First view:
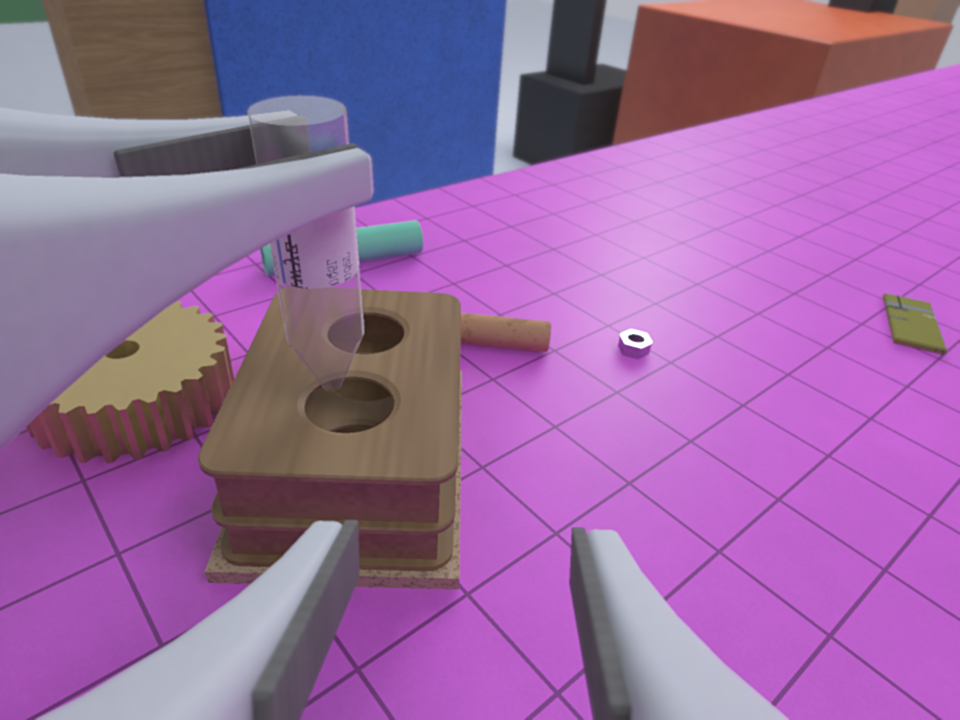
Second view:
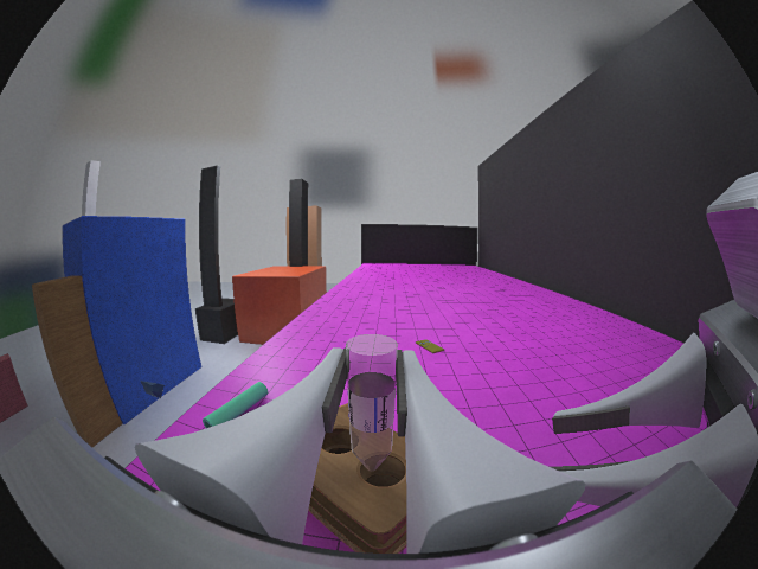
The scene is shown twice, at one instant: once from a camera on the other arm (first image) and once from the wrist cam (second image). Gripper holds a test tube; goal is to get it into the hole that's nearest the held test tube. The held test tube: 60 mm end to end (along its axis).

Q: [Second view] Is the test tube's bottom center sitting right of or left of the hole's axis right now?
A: Left
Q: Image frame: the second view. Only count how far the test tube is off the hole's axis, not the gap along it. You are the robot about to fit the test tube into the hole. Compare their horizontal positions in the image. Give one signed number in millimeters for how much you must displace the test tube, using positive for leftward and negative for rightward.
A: -4.7 mm
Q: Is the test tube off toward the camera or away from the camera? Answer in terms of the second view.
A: toward the camera
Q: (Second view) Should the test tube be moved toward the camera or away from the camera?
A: away from the camera
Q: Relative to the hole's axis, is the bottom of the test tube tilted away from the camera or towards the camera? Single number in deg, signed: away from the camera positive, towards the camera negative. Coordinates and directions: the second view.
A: +2.3
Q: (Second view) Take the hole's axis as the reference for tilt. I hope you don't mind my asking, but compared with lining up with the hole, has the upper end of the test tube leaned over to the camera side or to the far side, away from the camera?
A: Camera side
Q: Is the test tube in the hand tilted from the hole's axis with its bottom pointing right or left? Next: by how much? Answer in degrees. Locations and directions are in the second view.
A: Left, 0.5 degrees
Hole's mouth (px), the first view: (349, 400)
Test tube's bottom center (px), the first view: (332, 385)
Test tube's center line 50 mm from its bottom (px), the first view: (304, 167)
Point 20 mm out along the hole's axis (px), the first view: (344, 324)
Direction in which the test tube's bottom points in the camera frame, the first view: [-0.04, 0.79, 0.61]
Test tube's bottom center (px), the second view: (371, 468)
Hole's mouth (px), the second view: (382, 468)
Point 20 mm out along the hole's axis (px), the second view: (383, 436)
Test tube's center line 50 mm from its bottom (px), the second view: (371, 371)
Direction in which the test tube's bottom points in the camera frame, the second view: [-0.01, 0.98, 0.20]
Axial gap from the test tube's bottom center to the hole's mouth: 2.1 mm
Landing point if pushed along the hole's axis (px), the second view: (371, 470)
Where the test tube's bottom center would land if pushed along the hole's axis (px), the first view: (332, 392)
